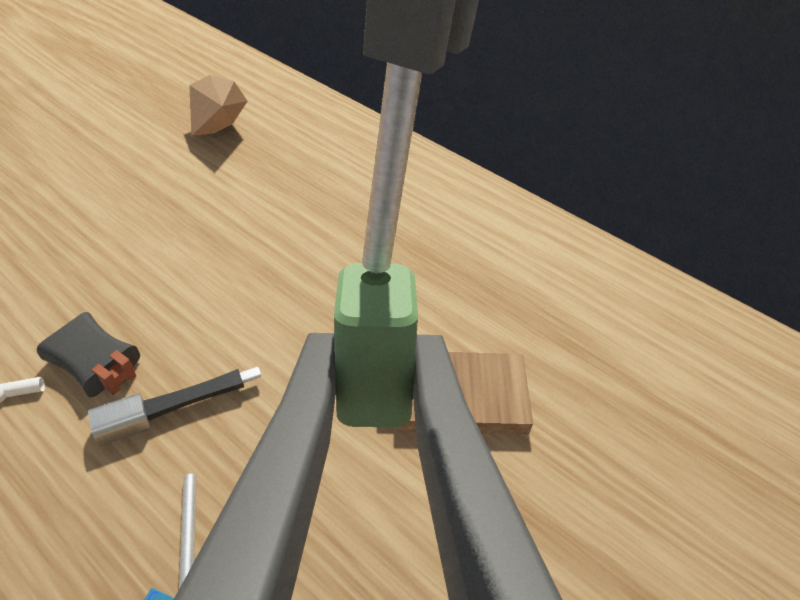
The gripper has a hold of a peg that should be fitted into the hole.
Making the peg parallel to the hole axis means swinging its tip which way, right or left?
Right
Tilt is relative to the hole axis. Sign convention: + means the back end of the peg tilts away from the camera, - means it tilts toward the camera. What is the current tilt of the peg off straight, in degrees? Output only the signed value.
-6
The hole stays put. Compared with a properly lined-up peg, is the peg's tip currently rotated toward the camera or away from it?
The tip is rotated 6° away from the camera.
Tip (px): (375, 267)
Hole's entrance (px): (375, 277)
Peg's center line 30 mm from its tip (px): (397, 117)
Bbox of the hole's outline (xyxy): [360, 269, 390, 285]
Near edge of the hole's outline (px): (375, 285)
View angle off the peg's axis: 54°
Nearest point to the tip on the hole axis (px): (376, 267)
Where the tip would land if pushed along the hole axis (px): (375, 277)
